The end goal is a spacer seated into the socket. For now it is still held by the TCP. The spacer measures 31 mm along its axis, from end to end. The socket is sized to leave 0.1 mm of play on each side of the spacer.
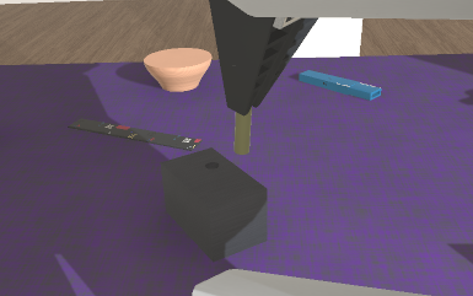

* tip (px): (241, 151)
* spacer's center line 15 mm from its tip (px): (243, 123)
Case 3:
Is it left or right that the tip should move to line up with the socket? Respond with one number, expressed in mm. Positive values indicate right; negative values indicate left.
-15.8
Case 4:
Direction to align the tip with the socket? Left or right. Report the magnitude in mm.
left, 15.8 mm
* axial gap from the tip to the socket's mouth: 16.1 mm
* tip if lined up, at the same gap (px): (210, 139)
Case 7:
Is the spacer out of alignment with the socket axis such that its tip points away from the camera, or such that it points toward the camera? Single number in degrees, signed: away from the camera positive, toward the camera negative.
1
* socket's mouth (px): (212, 165)
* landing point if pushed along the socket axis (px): (242, 178)
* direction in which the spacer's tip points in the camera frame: [-0.02, 0.85, 0.53]
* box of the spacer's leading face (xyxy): [234, 147, 249, 154]
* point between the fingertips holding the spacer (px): (243, 106)
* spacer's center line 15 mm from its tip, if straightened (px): (240, 123)
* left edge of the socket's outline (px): (204, 165)
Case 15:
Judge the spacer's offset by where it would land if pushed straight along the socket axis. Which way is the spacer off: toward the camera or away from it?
Toward the camera, 15.8 mm.
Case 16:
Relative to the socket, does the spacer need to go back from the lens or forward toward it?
Back from the lens, 15.8 mm.
